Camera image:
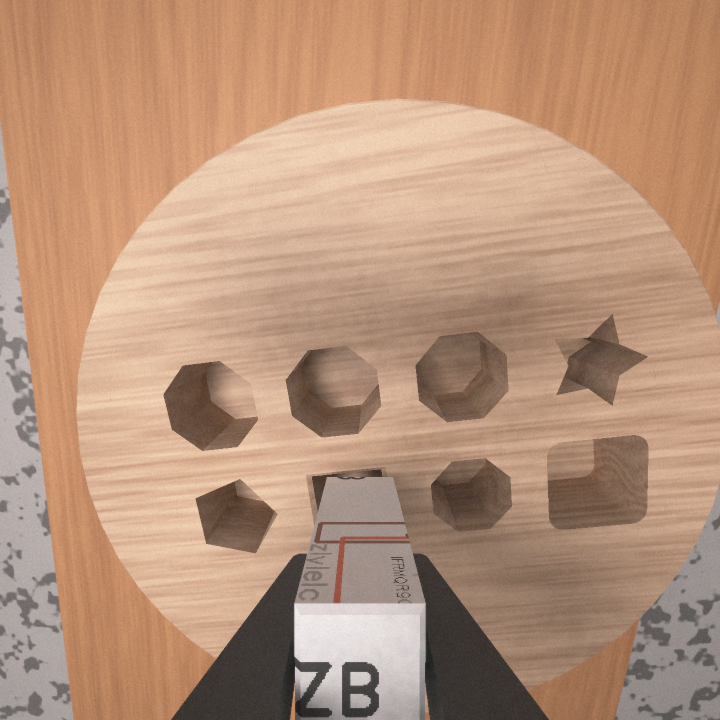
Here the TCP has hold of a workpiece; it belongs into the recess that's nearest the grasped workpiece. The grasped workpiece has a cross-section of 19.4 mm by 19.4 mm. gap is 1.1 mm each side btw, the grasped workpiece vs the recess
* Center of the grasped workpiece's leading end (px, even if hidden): x=360, y=508
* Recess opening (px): x=350, y=507
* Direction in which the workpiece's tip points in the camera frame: [0.00, -0.03, 1.00]
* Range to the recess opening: 12.2 cm
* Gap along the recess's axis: 0.0032 m
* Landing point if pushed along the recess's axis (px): x=360, y=502
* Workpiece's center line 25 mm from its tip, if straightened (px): x=355, y=572
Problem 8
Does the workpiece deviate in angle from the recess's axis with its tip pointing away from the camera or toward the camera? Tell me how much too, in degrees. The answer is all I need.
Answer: 10 degrees away
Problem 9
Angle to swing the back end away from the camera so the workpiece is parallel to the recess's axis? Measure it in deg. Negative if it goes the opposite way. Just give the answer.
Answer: 10
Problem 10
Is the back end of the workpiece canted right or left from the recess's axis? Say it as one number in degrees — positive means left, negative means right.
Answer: -1
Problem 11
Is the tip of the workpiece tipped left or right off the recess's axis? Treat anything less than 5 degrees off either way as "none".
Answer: none
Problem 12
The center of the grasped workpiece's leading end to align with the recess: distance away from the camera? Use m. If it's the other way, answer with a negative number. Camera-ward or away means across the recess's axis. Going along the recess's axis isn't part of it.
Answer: 0.0020
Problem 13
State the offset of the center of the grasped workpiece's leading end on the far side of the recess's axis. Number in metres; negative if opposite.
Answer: -0.0020
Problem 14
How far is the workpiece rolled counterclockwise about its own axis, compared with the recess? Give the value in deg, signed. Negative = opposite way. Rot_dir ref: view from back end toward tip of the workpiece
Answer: -7
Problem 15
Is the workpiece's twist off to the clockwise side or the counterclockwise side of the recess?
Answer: clockwise
